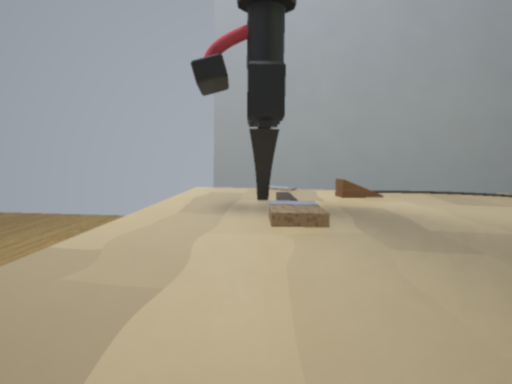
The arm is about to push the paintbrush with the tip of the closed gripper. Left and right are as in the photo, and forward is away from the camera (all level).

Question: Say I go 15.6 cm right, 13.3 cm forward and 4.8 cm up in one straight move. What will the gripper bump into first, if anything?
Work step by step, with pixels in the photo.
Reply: Path of the gripper's tip: (262, 200) to (365, 159)
Height above the table: 0.9 cm to 5.7 cm
Nothing is in the way.
Answer: Nothing
